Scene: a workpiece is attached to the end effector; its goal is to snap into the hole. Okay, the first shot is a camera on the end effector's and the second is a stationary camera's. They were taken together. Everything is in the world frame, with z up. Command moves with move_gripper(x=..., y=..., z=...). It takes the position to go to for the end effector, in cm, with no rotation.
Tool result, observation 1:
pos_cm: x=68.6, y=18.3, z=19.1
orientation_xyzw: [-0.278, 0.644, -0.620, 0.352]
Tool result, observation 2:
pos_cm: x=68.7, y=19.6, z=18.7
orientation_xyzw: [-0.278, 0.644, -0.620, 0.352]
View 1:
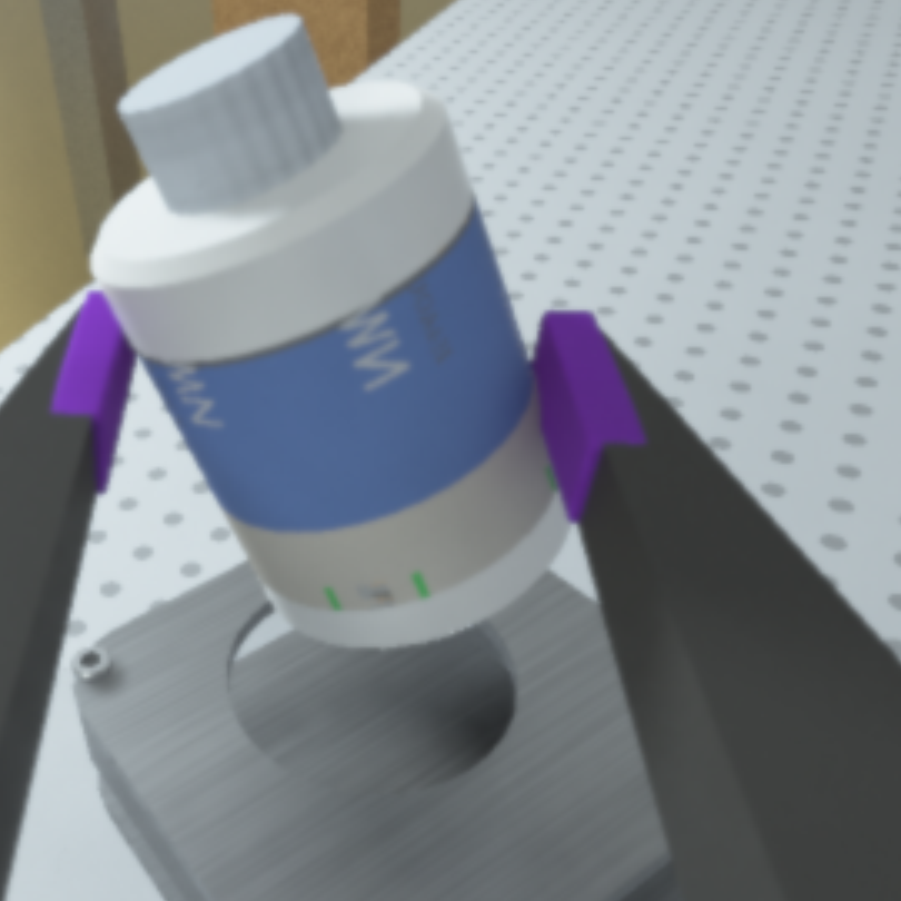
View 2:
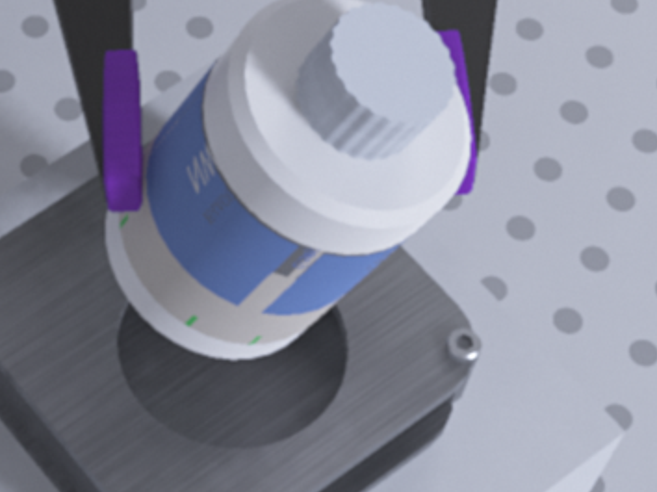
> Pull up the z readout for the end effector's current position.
18.7
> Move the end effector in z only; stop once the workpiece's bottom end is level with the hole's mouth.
move_gripper(x=68.7, y=19.6, z=15.8)
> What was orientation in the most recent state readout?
[-0.278, 0.644, -0.620, 0.352]
